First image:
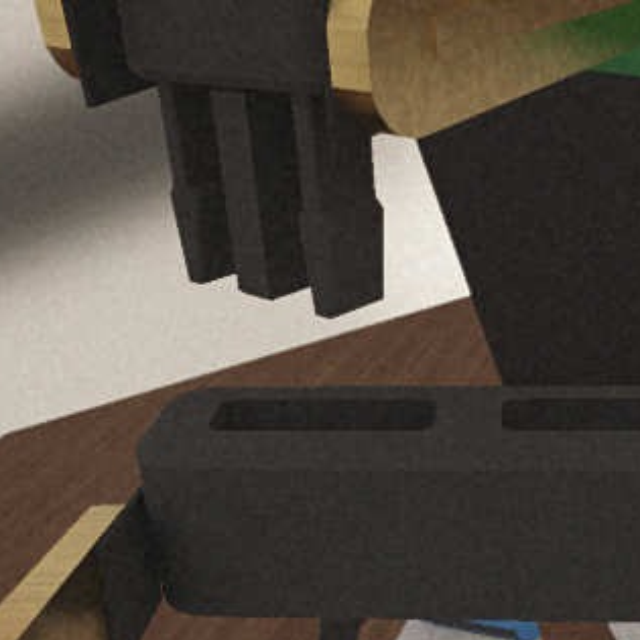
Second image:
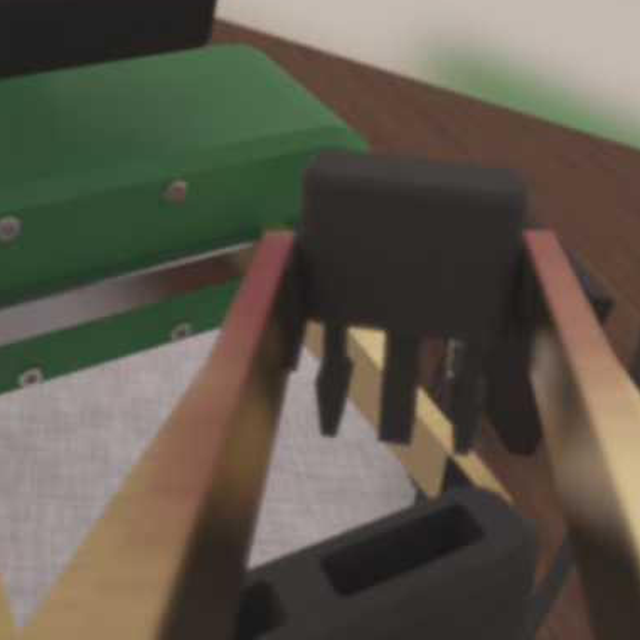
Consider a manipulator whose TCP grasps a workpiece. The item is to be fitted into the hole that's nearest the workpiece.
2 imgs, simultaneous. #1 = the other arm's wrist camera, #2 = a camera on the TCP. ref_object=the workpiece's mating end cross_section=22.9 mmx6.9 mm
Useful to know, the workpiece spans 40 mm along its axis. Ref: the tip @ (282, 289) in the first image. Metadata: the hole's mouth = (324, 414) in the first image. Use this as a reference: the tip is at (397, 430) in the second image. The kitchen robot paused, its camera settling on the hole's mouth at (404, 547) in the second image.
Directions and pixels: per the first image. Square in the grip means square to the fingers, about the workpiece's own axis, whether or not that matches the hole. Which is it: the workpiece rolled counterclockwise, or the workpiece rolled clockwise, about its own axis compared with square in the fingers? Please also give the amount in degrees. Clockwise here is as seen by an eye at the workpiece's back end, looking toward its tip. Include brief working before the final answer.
Across its tip, its midline runs from (254, 299) to (309, 280)
Square in the fingers, that would run from (257, 299) to (306, 279)
So it's rolled about 7° clockwise
Answer: 7° clockwise

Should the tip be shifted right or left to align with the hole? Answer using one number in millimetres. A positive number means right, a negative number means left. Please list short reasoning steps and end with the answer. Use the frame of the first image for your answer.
Tip at (282, 289), hole at (324, 414)
Gap along the axis ≈ 15.9 mm
Pushed straight in, it lands at (299, 439)
Its miss has a component of 27.3 px left
Scale that way ≈ 9.61 px/mm
Offset = 27.3 / 9.61 = 2.8 mm
Answer: 2.8

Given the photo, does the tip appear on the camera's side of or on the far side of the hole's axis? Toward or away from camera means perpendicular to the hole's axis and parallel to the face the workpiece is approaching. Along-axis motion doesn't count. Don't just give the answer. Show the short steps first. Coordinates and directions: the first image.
The first image: tip at (282, 289), hole at (324, 414)
The second image: tip at (397, 430), hole at (404, 547)
Let g be the gap along the axis, d the offset away from the first image's camera, and s the offset to the right in the first image
s ≈ -2.8 mm
In the first image it looks 12.1 mm out along the axis: 0.91 g + 0.41 d + 0.01 s = 12.1
In the second image it looks 15.3 mm out along the axis: 0.69 g - 0.51 d - 0.51 s = 15.3
Solving: g = 15.9 mm, d = -5.7 mm
Answer: Camera's side

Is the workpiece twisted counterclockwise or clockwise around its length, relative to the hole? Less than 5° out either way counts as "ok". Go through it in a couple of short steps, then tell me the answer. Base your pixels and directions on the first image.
Across its tip, its midline runs from (254, 299) to (309, 280)
Matched to the hole, that would run from (275, 301) to (289, 278)
So it's rolled about 37° clockwise
Answer: Clockwise

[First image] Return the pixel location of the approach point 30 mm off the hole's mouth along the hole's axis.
(295, 120)

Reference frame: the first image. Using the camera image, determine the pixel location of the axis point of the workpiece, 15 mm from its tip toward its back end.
(262, 123)

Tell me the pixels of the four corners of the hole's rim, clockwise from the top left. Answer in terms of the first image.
(223, 399), (438, 398), (432, 430), (205, 430)

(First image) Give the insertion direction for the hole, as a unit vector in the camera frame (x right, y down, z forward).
[0.03, 0.86, 0.50]

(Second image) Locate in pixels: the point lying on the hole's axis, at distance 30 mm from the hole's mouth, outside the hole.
(414, 373)

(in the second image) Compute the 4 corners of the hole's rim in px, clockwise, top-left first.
(315, 558), (460, 501), (490, 536), (340, 601)

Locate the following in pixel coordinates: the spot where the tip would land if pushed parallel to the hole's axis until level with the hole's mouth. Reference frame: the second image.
(392, 515)

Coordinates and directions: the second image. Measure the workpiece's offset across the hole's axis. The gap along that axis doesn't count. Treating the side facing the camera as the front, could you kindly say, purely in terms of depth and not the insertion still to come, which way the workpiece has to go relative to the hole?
Toward the front

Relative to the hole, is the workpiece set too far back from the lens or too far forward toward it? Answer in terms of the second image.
Too far back from the lens, 6.0 mm.

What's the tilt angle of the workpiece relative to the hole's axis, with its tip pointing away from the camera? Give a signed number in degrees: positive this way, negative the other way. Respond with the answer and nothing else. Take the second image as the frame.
0

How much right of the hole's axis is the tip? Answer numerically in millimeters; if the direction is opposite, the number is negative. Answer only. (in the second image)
-1.9

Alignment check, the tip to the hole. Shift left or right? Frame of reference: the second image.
Right
